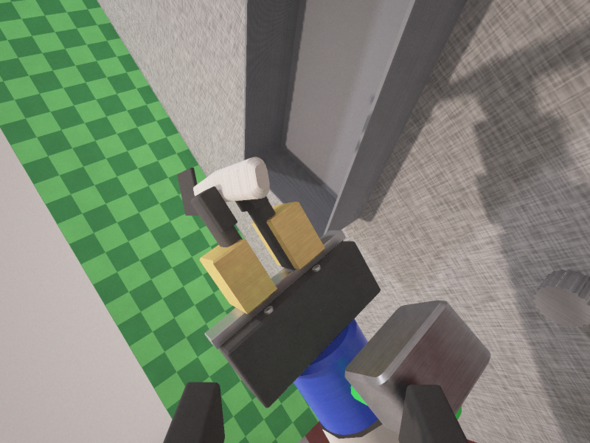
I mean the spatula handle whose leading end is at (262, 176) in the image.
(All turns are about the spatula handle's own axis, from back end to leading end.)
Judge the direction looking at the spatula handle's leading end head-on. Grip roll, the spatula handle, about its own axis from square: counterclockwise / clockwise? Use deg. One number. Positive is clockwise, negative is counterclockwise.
21
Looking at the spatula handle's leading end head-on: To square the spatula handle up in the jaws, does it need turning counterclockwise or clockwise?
counterclockwise
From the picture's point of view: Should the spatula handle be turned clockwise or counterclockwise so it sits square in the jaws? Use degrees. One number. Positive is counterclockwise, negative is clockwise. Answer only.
21
